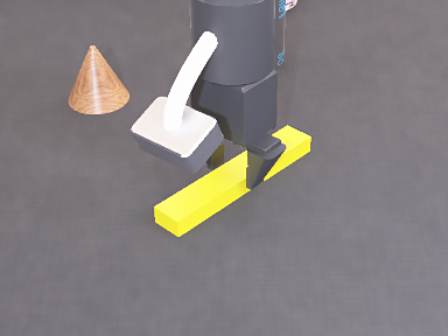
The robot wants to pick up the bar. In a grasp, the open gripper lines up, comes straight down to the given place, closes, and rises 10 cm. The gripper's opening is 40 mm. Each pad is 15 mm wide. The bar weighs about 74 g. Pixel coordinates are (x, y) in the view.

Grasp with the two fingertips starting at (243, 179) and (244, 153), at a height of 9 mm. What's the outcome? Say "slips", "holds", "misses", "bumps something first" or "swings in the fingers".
bumps something first
